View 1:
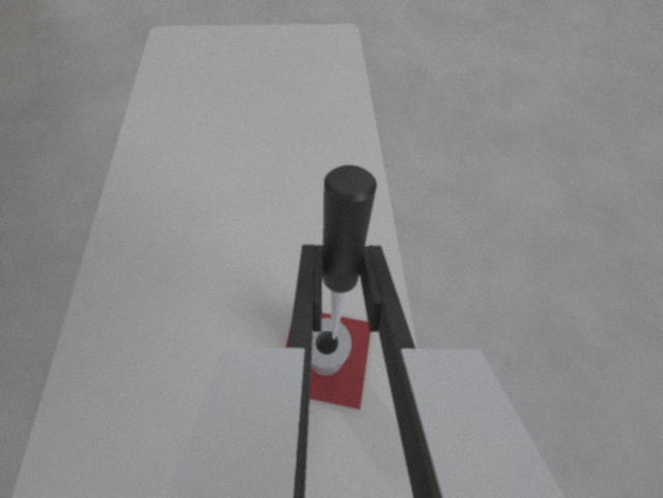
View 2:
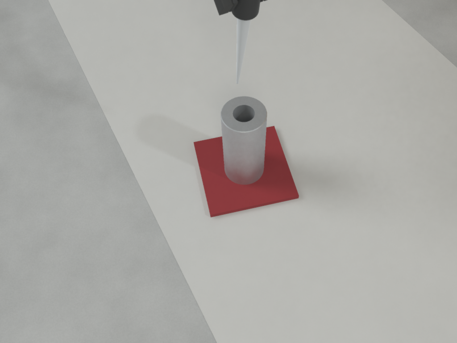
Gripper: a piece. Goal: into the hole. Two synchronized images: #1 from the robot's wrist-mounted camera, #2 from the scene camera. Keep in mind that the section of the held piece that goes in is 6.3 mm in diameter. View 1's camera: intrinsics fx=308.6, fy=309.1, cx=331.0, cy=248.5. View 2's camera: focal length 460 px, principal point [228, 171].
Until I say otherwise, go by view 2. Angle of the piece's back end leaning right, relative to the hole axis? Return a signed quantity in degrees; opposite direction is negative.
4
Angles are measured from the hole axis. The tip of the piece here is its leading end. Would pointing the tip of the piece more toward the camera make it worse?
No
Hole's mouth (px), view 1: [326, 342]
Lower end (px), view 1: [333, 337]
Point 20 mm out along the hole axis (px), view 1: [327, 335]
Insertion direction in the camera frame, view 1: [-0.03, 0.43, 0.90]
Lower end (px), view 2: [237, 82]
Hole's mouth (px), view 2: [243, 113]
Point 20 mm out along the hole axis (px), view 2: [243, 88]
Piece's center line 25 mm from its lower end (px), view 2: [240, 52]
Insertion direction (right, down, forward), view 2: [0.03, 0.53, 0.85]
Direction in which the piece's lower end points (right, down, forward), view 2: [-0.04, 0.38, 0.92]
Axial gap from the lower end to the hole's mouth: 23.9 mm
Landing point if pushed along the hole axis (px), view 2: [238, 113]
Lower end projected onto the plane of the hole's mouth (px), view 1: [332, 345]
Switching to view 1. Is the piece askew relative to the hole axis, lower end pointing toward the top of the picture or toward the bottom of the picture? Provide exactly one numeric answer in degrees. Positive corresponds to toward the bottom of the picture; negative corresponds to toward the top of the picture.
11
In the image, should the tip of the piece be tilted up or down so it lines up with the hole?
up
